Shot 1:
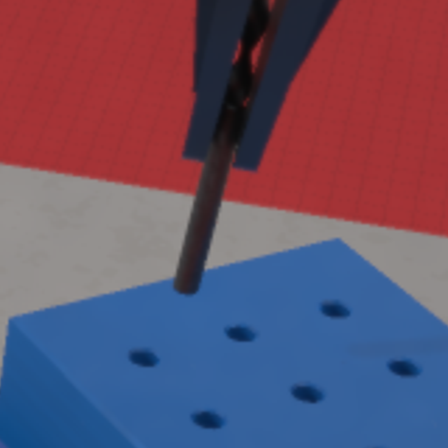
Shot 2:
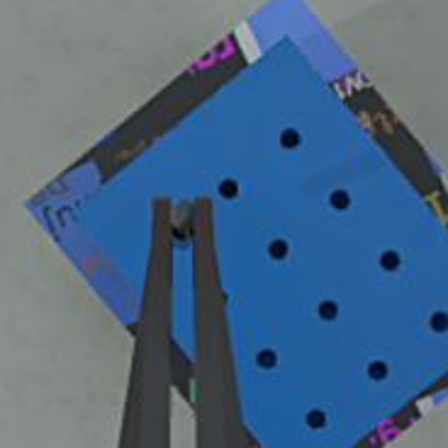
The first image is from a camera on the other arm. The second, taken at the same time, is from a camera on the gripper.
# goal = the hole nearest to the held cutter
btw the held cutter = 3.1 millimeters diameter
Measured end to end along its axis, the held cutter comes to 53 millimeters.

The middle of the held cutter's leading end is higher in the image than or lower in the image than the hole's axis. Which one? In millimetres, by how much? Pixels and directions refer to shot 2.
0.0 mm
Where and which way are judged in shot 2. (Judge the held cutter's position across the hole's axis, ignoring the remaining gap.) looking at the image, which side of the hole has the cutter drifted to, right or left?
right
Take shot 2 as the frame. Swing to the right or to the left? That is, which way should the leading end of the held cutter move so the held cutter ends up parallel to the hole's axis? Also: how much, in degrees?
3 deg right
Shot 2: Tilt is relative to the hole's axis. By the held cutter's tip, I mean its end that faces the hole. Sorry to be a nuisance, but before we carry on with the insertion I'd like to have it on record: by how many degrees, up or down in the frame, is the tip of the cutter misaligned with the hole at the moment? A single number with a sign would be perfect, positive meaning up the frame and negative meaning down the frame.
-7°
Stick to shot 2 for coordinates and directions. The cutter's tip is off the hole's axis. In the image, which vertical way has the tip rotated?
Down
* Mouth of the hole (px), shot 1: (144, 356)
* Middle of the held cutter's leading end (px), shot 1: (185, 290)
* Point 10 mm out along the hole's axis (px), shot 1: (157, 287)
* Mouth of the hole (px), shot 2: (167, 238)
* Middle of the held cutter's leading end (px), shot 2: (182, 241)
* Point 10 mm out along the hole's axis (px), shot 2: (163, 241)
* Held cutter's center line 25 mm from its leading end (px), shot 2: (182, 229)
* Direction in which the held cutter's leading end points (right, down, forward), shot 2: [0.00, 0.07, 1.00]
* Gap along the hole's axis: 10.2 mm
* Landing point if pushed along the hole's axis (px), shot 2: (185, 238)
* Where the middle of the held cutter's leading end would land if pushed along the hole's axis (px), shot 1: (171, 360)
